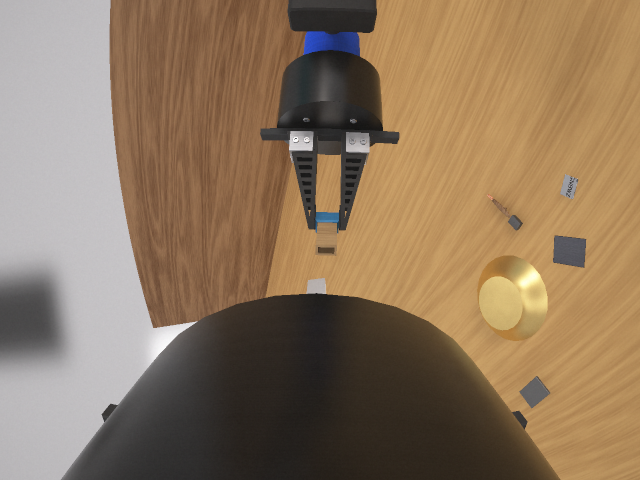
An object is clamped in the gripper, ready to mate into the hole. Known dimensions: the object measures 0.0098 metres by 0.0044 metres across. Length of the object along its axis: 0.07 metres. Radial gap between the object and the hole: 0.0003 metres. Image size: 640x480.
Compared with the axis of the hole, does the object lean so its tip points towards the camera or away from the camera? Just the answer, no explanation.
away
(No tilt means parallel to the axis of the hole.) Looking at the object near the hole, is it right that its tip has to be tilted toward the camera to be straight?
Yes
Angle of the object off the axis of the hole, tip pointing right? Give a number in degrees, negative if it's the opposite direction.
-1.3
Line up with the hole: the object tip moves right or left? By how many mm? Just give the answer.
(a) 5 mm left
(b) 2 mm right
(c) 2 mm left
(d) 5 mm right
d
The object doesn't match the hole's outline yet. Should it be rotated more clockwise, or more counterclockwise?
It should be rotated more clockwise.
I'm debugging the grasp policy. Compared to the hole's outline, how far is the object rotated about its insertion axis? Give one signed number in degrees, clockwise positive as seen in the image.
-8.9°
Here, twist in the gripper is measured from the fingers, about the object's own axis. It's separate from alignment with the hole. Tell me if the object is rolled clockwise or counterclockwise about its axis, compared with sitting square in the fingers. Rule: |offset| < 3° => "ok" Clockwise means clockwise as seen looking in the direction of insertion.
counterclockwise
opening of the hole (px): (326, 250)
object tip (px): (316, 282)
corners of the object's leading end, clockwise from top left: (307, 280), (324, 277), (325, 285), (309, 287)
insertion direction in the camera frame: [0.04, -0.59, 0.81]
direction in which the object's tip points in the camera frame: [0.00, -0.19, 0.98]
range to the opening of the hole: 21.9 cm
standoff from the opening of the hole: 31 mm
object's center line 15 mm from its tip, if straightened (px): (315, 301)
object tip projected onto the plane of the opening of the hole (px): (319, 250)
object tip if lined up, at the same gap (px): (324, 283)
